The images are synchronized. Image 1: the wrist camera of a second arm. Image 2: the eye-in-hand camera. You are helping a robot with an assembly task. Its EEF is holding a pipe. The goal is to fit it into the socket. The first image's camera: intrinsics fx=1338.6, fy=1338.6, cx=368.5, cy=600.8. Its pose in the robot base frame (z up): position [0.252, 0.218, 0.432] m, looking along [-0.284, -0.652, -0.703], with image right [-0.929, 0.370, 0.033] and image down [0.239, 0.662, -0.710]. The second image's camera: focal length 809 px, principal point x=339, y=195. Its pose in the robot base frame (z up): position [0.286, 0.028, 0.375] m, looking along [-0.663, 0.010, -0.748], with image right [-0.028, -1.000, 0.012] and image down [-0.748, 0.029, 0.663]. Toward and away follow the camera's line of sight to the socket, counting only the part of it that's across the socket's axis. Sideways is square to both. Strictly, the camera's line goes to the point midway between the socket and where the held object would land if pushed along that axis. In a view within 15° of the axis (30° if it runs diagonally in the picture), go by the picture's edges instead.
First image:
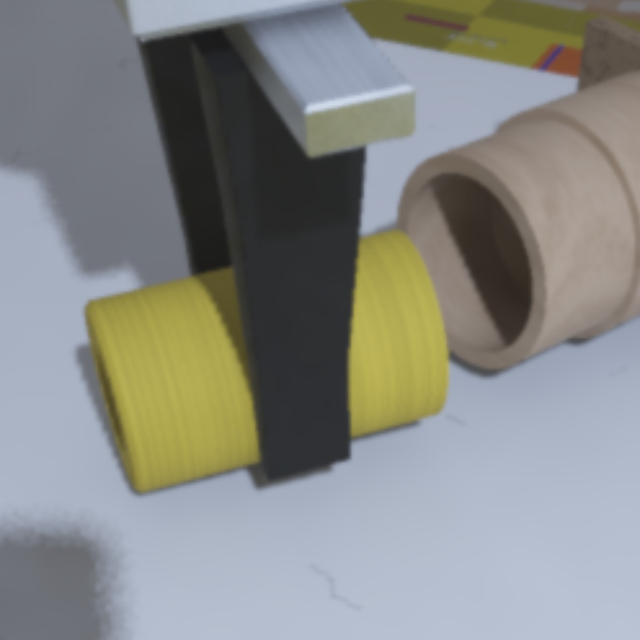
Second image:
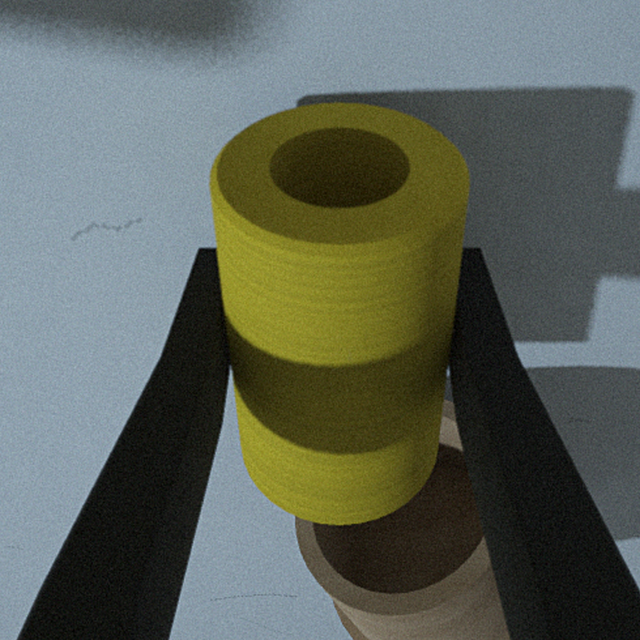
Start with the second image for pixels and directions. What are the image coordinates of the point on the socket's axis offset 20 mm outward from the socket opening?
x=365, y=437

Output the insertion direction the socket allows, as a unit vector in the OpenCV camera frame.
[0.34, 0.70, 0.63]

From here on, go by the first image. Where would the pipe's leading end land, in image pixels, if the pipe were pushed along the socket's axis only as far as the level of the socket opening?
x=485, y=292

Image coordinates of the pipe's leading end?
x=413, y=324

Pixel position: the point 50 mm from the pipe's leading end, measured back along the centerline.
x=142, y=391

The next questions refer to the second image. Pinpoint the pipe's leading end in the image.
x=339, y=433

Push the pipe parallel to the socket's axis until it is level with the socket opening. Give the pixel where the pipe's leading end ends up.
x=372, y=483

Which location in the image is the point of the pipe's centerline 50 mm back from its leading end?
x=339, y=200

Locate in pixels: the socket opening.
x=400, y=495

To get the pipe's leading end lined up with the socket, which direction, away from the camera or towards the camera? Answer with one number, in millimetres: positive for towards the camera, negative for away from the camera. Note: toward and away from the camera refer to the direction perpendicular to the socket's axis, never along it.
5.2

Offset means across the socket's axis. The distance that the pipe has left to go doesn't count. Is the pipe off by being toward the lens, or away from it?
Away from the lens, 5.2 mm.

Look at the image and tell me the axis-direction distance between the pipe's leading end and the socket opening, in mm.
17.8 mm

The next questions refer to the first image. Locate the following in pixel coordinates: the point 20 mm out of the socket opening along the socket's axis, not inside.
x=386, y=299

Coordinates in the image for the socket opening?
x=467, y=264

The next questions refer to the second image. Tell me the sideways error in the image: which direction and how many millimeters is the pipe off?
Left, 3.2 mm

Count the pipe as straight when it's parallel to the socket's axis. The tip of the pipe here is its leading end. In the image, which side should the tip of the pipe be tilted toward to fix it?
Right

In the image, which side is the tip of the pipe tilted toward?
Left

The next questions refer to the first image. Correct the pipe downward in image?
No

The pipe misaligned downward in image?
Yes

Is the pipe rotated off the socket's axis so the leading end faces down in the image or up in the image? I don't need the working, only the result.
down
